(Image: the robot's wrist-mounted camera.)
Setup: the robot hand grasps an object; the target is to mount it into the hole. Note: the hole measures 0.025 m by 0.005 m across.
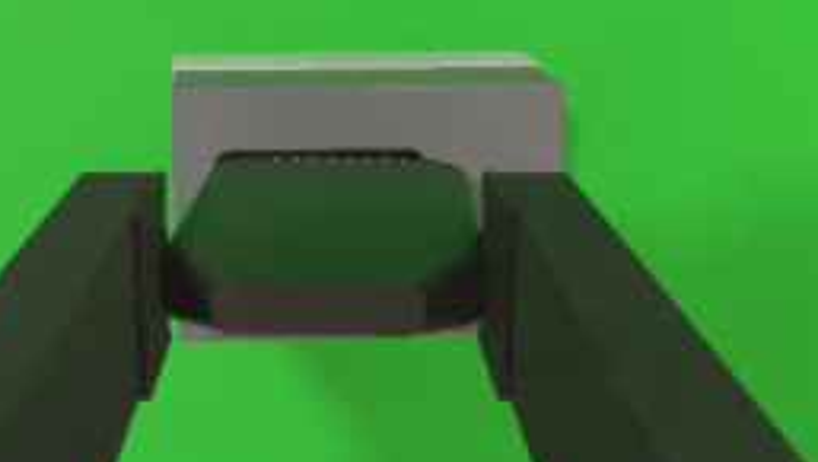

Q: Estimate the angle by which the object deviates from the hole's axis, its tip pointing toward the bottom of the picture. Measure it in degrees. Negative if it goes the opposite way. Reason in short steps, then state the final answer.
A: Tip at (340, 177)
30 mm back along its center line: (326, 256)
If it were straight, that would be at (370, 250)
The difference has a component of 5.4 px toward the bottom of the picture
At about 10.04 px/mm, that's 5.4 / 10.04 = 0.5 mm
Its rear end leans asin(0.5 / 30) = 1° that way, so its tip points toward the top of the picture
=> -1
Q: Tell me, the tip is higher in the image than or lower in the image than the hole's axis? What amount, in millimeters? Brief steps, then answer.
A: Tip at (340, 177), hole at (319, 173)
Gap along the axis ≈ 5.8 mm
Pushed straight in, it lands at (336, 166)
Its miss has a component of 6.5 px toward the top of the picture
Scale that way ≈ 7.96 px/mm
Offset = 6.5 / 7.96 = 0.8 mm
=> higher, 0.8 mm
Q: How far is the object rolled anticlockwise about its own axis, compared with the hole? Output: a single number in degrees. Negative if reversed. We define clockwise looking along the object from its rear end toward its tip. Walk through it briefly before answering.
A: Across its tip, its midline runs from (236, 175) to (446, 178)
Matched to the hole, that would run from (236, 175) to (446, 178)
So it's rolled about 0°
=> 0
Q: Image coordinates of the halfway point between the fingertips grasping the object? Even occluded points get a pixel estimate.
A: (324, 259)
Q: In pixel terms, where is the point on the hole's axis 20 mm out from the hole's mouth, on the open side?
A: (334, 216)
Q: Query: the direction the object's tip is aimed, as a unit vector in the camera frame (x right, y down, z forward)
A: [0.06, -0.15, 0.99]
